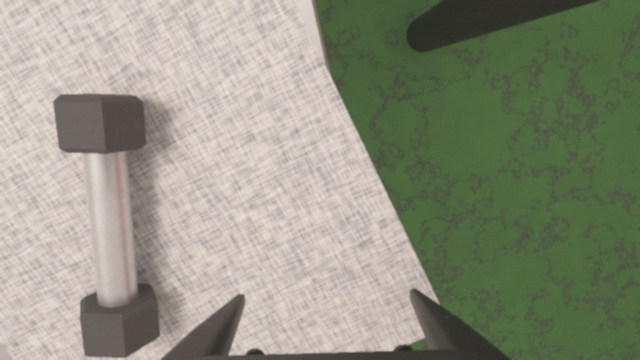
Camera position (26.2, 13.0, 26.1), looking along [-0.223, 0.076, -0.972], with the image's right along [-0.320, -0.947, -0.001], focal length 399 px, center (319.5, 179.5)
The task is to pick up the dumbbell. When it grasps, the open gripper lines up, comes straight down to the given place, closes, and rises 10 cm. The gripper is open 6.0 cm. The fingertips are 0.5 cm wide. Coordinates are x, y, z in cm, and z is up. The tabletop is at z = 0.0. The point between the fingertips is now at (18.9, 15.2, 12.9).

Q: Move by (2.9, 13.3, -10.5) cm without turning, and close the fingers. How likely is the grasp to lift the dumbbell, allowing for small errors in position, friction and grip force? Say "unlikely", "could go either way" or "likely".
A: could go either way

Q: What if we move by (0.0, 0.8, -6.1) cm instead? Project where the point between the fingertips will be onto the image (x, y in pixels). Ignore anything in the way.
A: (311, 239)

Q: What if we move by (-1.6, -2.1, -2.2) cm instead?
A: (385, 289)

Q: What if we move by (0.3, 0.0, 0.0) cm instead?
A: (325, 290)

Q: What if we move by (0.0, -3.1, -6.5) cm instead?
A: (381, 214)

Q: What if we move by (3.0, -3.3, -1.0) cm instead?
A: (386, 187)

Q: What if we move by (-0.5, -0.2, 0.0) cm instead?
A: (337, 305)

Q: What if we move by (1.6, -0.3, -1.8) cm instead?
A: (320, 236)
